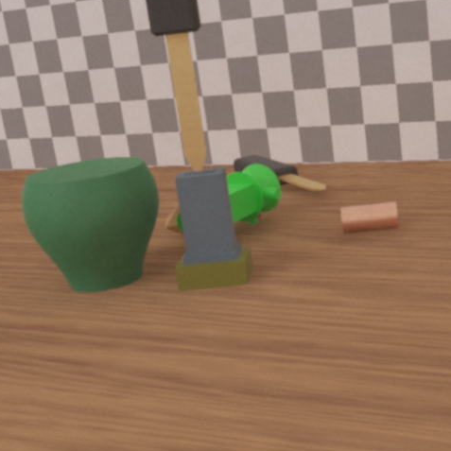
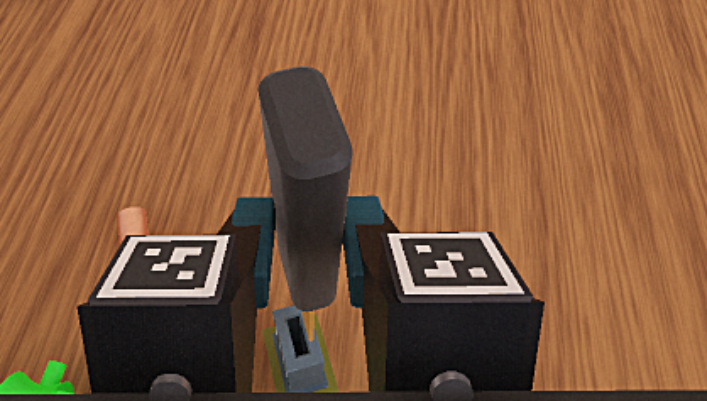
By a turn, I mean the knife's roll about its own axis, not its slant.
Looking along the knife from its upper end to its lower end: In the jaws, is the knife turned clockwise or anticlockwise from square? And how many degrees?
anticlockwise, 15°
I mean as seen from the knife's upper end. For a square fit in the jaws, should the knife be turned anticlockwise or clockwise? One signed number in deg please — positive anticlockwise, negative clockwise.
-15
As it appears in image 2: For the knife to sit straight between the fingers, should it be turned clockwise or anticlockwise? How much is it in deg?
clockwise, 15°
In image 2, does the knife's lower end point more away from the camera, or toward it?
away
